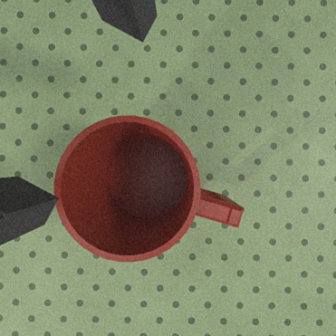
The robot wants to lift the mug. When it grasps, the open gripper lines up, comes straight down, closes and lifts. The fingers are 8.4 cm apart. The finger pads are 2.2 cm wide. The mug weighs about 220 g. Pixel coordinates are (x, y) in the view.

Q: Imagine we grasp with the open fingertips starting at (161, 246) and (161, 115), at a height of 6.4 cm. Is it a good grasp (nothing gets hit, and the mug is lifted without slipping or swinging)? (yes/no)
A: yes
